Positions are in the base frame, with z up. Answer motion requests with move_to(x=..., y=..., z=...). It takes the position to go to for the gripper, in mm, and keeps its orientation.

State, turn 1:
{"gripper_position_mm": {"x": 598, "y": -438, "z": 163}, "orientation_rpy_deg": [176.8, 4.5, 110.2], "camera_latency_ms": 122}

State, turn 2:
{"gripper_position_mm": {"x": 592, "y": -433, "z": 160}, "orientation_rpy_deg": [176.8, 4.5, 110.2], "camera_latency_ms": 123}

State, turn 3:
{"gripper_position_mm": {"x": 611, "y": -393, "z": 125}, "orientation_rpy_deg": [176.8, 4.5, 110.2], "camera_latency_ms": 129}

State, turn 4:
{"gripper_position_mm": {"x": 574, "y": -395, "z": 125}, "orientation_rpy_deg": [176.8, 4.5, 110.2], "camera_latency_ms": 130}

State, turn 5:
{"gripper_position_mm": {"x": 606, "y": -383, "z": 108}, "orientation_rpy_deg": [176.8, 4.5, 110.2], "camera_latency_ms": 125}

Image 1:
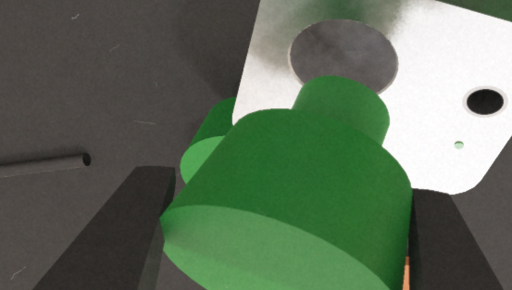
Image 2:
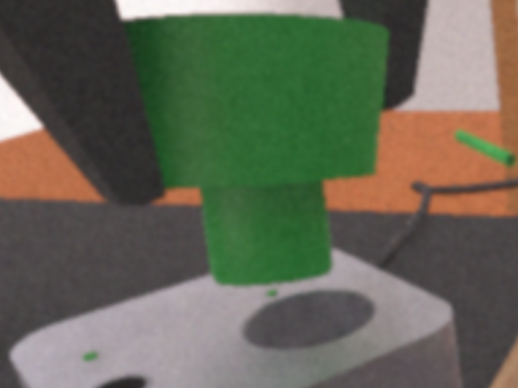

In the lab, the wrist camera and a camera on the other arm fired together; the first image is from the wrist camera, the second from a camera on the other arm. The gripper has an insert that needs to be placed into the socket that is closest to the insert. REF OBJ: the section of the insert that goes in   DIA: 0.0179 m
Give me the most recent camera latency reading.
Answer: 125 ms
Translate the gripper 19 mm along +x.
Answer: move_to(x=625, y=-383, z=108)
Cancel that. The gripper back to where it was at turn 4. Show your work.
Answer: Now at {"x": 606, "y": -383, "z": 108}
Move by {"x": -32, "y": -12, "z": 17}
x: 606 - 32 = 574
y: -383 - 12 = -395
z: 108 + 17 = 125
Answer: move_to(x=574, y=-395, z=125)
